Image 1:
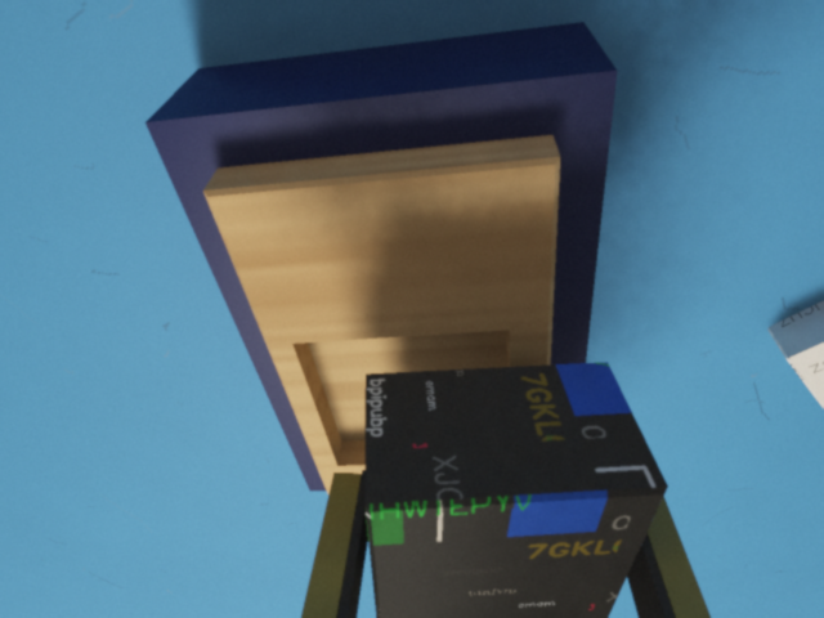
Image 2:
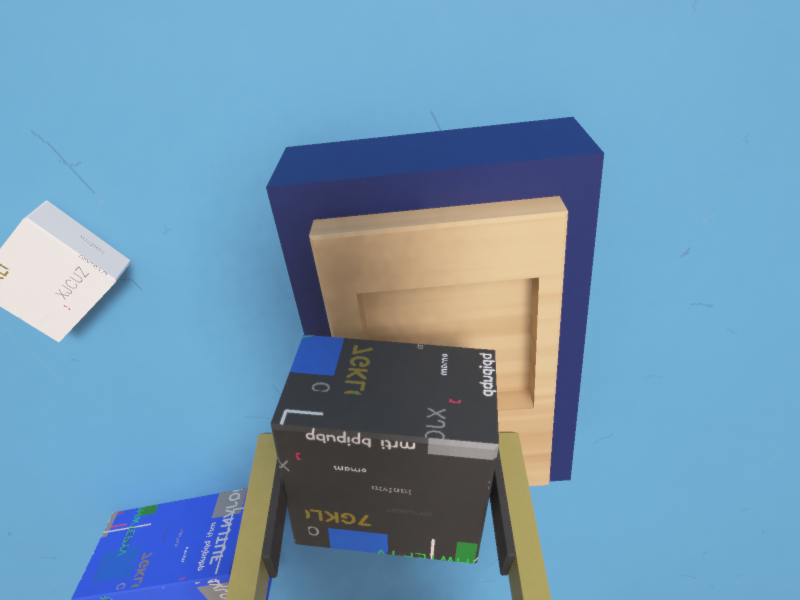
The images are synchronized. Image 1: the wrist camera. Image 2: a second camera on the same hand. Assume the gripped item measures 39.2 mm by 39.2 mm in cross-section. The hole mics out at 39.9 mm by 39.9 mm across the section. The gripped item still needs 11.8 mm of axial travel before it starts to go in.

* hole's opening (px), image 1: (412, 406)
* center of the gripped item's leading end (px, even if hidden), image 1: (479, 442)
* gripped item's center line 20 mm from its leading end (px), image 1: (499, 546)
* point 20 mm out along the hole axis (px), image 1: (407, 495)
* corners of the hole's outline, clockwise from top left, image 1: (292, 343), (509, 330), (511, 459), (337, 466)
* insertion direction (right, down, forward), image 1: [0.04, -0.65, 0.76]
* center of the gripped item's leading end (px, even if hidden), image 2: (397, 404)
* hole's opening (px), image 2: (451, 355)
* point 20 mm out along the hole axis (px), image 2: (458, 417)
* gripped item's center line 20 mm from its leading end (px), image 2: (386, 481)
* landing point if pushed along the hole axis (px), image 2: (397, 370)
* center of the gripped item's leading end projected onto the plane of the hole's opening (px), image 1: (476, 393)

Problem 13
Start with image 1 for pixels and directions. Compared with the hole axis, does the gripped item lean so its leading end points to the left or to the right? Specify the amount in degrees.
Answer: left, 6°

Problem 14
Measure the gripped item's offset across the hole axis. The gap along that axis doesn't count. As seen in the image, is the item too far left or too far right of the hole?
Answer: Too far right

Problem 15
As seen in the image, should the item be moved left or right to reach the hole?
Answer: Left

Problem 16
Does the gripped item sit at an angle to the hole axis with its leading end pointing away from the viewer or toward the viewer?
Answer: away

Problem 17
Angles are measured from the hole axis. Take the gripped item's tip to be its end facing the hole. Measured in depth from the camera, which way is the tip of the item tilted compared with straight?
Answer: Away from the camera

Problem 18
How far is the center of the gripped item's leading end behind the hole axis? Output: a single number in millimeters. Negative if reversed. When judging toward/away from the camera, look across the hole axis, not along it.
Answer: -4.4

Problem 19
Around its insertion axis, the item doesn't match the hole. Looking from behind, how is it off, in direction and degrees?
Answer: Clockwise by 7°

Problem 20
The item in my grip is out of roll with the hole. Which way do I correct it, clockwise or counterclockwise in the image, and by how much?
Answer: Counterclockwise, by 7°.

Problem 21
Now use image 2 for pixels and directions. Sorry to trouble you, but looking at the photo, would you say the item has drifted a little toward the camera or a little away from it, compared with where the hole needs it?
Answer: away

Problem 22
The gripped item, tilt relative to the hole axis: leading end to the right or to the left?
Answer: right
